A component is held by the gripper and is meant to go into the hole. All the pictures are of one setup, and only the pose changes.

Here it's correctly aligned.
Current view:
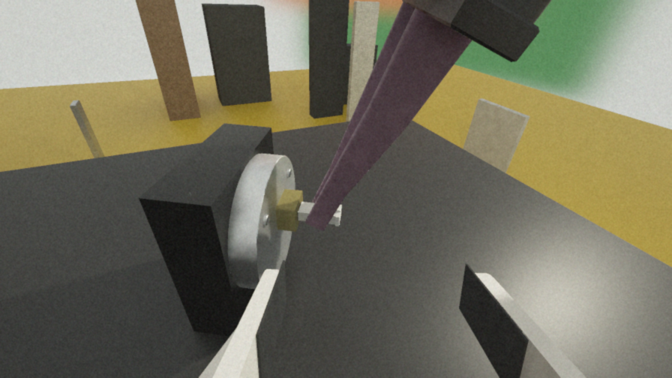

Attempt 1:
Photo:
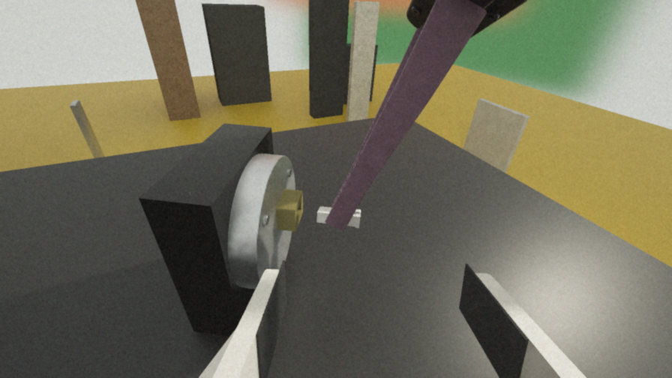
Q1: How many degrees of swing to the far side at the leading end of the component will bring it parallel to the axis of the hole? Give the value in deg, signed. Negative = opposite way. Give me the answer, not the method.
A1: 0
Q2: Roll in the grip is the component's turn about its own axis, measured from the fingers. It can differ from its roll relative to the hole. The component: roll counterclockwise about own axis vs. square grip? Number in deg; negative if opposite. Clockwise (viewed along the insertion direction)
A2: 0
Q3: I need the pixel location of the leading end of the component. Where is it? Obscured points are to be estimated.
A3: (318, 214)
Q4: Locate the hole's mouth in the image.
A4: (299, 210)

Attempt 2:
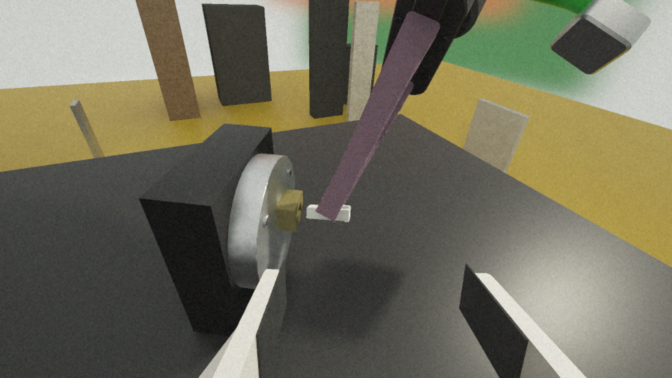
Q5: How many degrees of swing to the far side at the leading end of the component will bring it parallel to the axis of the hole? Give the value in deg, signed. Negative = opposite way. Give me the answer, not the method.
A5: -3
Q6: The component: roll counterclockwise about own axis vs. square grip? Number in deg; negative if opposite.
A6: 17
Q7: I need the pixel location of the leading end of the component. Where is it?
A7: (308, 211)
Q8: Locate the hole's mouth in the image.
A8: (299, 210)

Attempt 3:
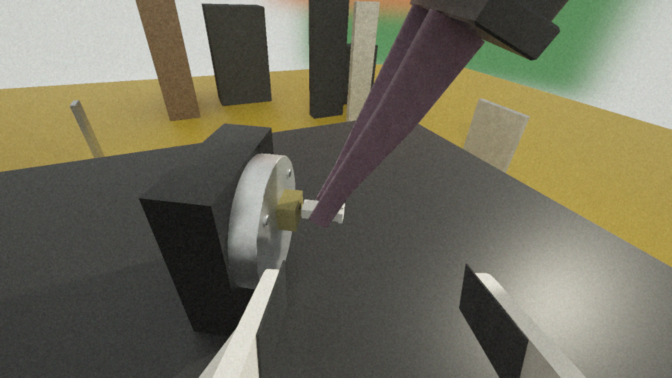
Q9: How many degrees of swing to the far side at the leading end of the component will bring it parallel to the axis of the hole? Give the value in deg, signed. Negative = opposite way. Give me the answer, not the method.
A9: -1
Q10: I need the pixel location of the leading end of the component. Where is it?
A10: (302, 208)
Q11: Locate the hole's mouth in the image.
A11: (299, 210)
